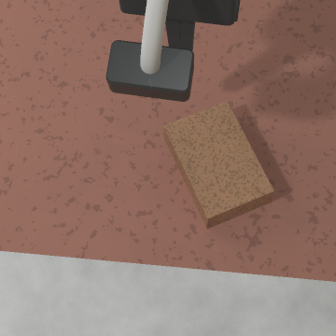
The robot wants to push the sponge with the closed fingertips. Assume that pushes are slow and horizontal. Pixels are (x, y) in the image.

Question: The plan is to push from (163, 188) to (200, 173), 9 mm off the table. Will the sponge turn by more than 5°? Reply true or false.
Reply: false
